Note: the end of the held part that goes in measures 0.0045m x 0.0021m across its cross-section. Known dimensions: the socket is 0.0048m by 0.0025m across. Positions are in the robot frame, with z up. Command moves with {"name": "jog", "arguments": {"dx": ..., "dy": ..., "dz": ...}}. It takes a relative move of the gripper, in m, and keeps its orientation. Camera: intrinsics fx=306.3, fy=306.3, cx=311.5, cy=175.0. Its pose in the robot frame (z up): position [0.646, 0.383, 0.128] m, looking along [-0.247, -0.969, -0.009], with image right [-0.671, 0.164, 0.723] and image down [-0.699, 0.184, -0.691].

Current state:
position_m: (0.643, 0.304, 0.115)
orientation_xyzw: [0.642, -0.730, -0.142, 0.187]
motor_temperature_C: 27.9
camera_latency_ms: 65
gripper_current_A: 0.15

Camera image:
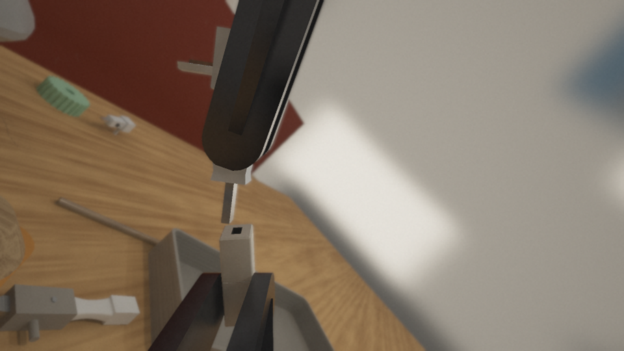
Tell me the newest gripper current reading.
0.15 A
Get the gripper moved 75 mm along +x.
{"name": "jog", "arguments": {"dx": 0.075, "dy": 0.000, "dz": 0.000}}
